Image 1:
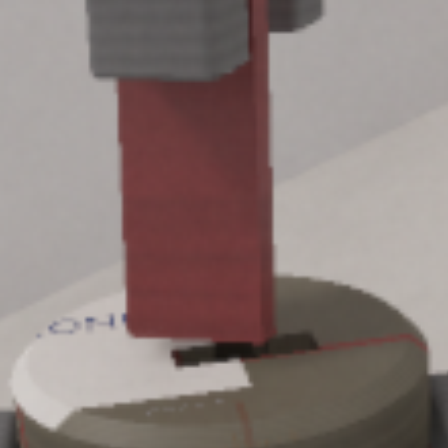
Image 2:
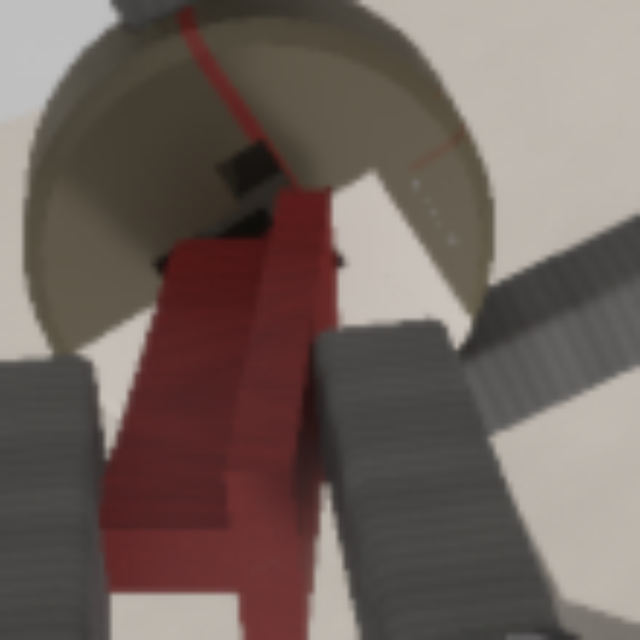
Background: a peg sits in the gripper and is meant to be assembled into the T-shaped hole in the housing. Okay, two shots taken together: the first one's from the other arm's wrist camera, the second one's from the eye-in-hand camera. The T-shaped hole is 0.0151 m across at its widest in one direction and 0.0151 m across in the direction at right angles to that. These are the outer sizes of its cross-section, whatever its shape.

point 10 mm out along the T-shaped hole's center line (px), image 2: [244, 289]
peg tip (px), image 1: [217, 324]

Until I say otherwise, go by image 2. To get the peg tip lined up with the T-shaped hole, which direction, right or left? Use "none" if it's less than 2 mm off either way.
none

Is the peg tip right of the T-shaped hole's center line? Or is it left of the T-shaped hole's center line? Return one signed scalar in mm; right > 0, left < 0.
+1.5
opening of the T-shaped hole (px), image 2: [236, 244]
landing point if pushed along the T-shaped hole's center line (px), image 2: [254, 257]
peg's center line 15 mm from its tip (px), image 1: [213, 184]

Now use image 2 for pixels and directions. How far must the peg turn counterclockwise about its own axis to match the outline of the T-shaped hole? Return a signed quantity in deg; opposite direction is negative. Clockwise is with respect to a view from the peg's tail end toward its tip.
+28

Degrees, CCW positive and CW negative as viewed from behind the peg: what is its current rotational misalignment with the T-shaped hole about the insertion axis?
-28°
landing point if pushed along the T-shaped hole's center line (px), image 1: [219, 337]

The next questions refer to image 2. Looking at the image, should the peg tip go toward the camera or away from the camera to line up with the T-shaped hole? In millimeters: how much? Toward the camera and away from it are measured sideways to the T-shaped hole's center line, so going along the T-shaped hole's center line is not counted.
1.6 mm toward

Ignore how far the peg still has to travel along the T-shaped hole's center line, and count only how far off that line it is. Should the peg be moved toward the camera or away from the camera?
toward the camera
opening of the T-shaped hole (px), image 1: [236, 332]
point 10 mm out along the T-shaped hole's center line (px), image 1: [229, 243]
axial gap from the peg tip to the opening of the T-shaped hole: 1.4 mm
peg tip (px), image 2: [256, 263]
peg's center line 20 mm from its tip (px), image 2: [235, 366]

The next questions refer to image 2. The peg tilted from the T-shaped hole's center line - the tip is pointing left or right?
right

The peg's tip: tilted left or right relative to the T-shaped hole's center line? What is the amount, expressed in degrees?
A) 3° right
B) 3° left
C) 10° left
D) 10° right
D

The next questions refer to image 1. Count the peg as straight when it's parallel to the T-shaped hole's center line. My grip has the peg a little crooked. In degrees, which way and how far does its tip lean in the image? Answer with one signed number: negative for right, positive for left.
3°

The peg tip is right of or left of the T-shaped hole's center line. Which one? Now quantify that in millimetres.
2.0 mm left

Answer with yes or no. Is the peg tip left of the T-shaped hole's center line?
yes
